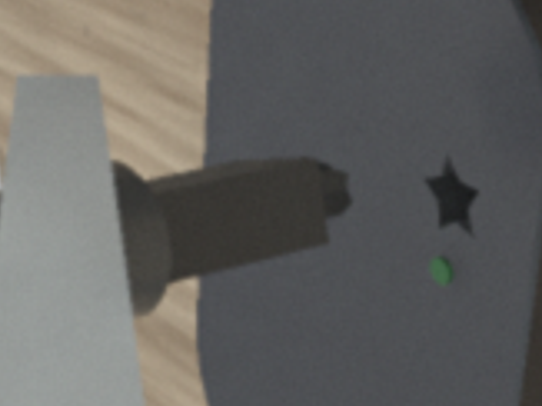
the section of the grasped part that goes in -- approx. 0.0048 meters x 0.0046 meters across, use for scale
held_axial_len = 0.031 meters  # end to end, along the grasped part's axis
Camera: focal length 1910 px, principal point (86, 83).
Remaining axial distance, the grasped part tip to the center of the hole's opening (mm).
10.1 mm
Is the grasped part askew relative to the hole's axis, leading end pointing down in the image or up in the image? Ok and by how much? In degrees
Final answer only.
down, 3 degrees
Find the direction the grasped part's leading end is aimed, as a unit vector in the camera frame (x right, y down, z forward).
[0.82, -0.14, 0.55]
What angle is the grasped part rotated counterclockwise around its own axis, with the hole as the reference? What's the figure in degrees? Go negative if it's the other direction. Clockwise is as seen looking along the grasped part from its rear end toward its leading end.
26
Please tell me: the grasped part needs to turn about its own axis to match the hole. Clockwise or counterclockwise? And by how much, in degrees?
clockwise, 26 degrees
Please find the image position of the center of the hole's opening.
(452, 198)
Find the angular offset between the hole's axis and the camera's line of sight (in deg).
54 degrees
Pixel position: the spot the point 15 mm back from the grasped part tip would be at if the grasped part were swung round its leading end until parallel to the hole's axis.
(142, 246)
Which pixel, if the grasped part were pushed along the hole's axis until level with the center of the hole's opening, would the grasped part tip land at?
(457, 152)
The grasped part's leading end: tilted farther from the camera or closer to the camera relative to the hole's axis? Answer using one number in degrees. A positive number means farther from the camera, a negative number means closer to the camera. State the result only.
7
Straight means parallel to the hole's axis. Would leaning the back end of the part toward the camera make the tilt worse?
Yes
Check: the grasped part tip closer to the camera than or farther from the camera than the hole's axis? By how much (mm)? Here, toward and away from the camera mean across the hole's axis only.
closer, 2.2 mm
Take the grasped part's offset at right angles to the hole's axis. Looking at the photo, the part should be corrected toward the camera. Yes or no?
No
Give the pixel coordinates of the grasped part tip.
(338, 187)
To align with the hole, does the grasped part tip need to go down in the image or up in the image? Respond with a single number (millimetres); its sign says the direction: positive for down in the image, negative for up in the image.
2.9
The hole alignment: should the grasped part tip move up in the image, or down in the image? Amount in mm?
down, 2.9 mm
